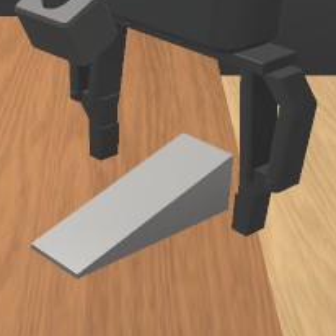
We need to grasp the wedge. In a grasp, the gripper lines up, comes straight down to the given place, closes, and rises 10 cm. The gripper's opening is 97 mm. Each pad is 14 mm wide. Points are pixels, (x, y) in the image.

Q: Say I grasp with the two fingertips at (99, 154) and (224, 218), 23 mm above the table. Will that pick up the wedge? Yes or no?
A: Yes
